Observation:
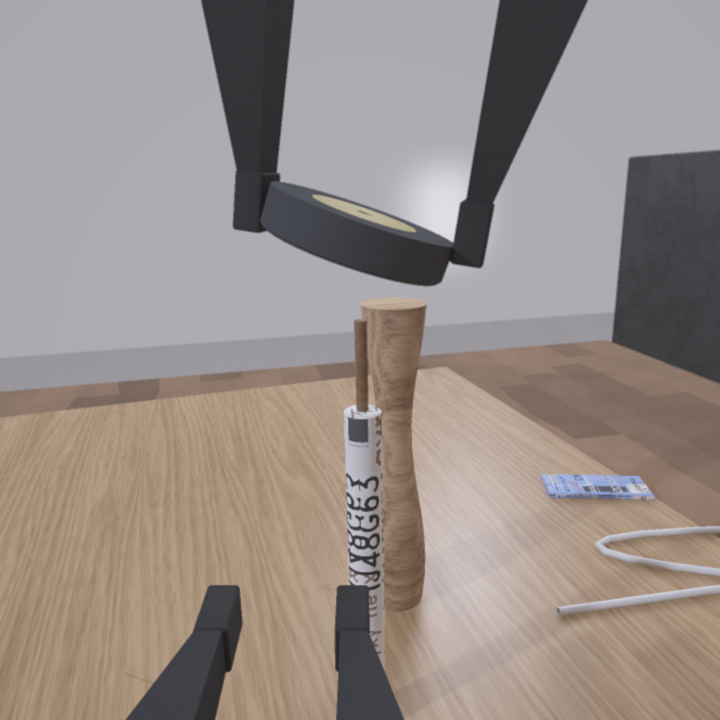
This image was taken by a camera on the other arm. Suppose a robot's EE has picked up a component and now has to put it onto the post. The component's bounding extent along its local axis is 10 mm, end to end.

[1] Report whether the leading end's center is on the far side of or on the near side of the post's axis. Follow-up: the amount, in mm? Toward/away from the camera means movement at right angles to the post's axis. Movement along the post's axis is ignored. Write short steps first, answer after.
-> Leading end at (351, 252), post at (360, 320)
Gap along the axis ≈ 18.5 mm
Pushed straight on, it lands at (353, 325)
Its miss has a component of 4.6 px to the near side
Scale that way ≈ 0.82 px/mm
Offset = 4.6 / 0.82 = 5.6 mm
Final answer: Near side, 5.6 mm
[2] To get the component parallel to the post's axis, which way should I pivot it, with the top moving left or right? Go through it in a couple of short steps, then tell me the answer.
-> Leading end at (351, 252)
10 mm back along its center line: (364, 213)
If it were straight, that would be at (350, 210)
The difference has a component of 13.8 px right
At about 4.1 px/mm, that's 13.8 / 4.1 = 3.4 mm
Its top leans asin(3.4 / 10) = 20° that way, so its leading end points left
Final answer: Left
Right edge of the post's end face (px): (366, 320)
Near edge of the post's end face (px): (360, 321)
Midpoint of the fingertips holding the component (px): (357, 245)
